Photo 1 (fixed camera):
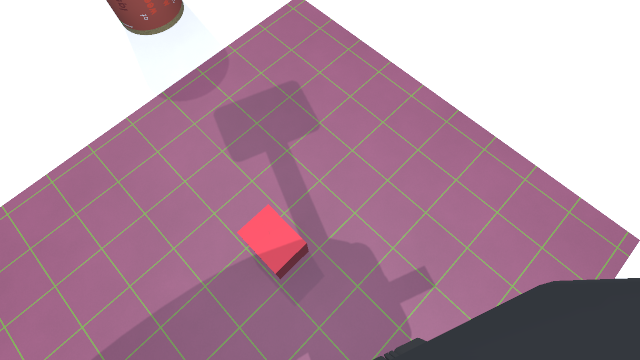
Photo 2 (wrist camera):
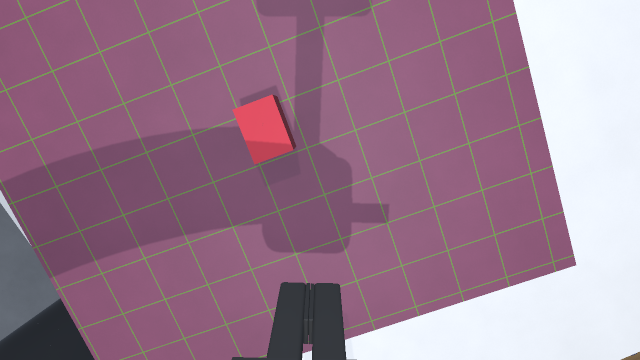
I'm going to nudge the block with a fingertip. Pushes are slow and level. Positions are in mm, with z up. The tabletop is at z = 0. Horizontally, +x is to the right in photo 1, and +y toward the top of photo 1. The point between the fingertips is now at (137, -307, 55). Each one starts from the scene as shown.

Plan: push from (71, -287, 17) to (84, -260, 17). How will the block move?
It slides, and turns counterclockwise by about 30° (seen from above).

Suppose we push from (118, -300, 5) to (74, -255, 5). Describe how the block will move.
It slides, and turns clockwise by about 25° (seen from above).

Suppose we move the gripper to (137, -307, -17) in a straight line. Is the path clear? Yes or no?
No

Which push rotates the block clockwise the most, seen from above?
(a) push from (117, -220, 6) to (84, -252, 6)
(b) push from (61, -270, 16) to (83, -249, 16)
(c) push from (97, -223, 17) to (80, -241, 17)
(a)

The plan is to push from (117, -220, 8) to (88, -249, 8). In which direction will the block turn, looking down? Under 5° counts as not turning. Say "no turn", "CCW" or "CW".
CW

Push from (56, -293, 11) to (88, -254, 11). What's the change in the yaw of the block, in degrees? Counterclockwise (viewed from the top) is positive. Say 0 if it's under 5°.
59

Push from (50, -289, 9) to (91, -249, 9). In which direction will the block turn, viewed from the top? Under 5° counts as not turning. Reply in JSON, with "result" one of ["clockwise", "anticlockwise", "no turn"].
{"result": "anticlockwise"}

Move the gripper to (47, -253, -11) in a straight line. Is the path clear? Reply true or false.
false

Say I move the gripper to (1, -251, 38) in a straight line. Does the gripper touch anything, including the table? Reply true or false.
false
